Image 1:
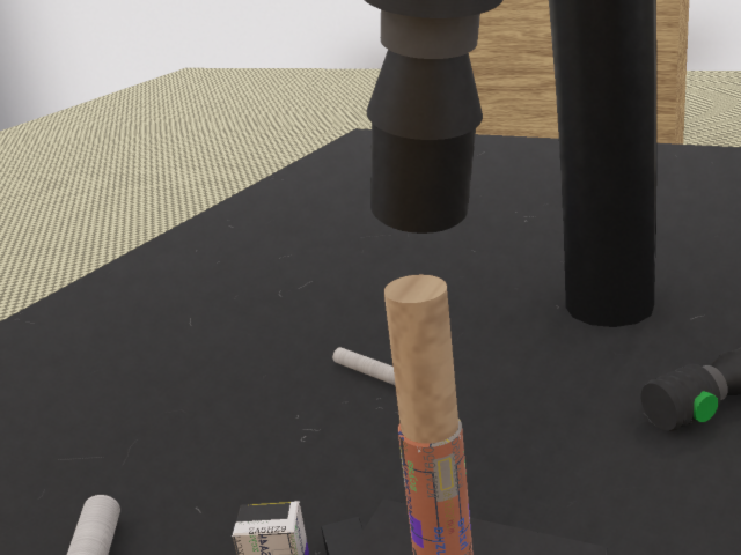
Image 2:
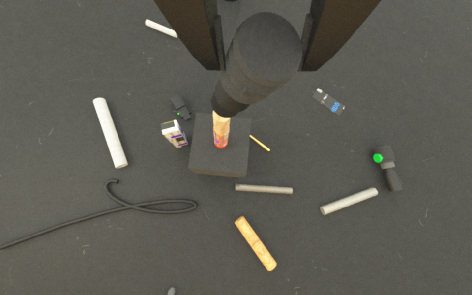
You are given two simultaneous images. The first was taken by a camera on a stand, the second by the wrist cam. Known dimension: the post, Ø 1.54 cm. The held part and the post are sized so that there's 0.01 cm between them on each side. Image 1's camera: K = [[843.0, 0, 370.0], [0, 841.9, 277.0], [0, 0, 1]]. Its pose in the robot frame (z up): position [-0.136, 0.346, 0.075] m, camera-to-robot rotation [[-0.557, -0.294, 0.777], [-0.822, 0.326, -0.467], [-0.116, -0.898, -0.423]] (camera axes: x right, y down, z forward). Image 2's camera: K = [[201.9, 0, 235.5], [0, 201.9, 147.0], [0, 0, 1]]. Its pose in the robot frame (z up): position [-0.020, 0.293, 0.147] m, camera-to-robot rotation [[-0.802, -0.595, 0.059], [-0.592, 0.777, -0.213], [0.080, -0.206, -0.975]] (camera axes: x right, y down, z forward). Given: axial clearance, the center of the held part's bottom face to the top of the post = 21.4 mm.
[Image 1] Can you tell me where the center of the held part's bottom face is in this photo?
[419, 207]

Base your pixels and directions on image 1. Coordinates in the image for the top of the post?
[415, 288]

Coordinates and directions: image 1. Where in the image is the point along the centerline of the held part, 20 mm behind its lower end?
[423, 129]

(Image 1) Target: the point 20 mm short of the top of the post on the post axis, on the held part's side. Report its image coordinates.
[407, 212]

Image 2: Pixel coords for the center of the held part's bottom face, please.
[226, 102]

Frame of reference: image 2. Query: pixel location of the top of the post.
[221, 113]

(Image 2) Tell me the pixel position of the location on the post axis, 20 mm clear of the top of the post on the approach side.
[222, 103]

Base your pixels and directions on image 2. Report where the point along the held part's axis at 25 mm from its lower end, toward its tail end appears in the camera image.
[234, 92]

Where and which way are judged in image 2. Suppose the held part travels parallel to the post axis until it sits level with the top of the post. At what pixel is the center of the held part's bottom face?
[225, 113]

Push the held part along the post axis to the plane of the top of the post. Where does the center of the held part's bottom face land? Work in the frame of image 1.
[427, 288]

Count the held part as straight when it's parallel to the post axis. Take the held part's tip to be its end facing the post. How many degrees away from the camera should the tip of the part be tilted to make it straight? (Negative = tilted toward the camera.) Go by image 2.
-8°

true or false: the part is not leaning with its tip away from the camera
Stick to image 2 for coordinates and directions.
false

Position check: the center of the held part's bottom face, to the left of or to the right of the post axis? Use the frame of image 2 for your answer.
right

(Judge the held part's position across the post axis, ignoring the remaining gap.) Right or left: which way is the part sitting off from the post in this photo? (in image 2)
right

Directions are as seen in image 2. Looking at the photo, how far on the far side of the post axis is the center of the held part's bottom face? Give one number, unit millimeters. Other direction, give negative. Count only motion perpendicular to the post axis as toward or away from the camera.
0.4

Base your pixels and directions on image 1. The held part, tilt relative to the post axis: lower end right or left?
left

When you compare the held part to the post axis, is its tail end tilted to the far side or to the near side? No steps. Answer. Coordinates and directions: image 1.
near side
